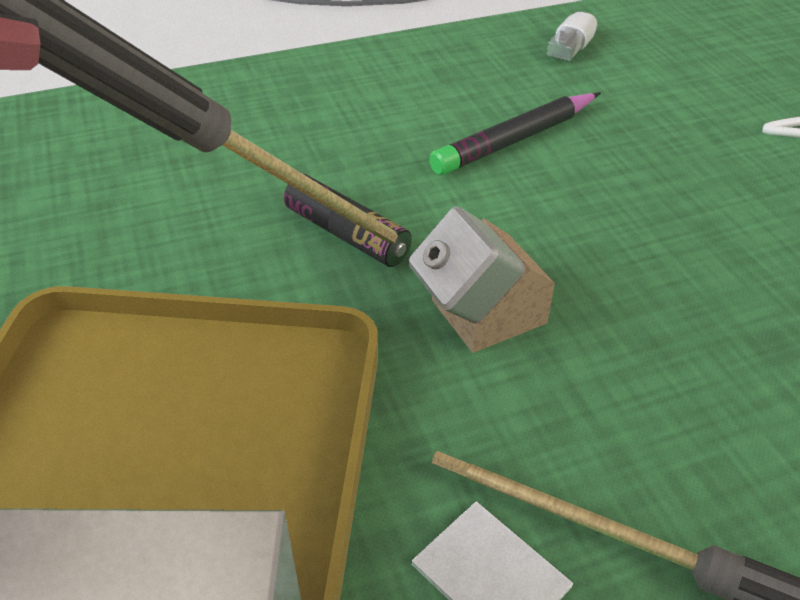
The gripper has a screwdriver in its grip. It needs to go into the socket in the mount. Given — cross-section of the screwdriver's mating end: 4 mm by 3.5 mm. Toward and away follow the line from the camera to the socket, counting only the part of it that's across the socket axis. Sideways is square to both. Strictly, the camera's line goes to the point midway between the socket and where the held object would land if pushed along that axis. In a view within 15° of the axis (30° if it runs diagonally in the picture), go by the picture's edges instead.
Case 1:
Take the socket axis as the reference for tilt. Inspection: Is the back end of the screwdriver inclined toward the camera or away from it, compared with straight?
The back end is inclined 6° toward the camera.
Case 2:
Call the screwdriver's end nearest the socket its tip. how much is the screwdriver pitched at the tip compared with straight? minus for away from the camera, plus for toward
-6°
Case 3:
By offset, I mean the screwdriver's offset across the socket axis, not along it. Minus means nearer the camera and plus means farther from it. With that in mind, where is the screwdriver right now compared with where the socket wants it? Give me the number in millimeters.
+7.5 mm
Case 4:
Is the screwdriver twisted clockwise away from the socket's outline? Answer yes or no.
Yes
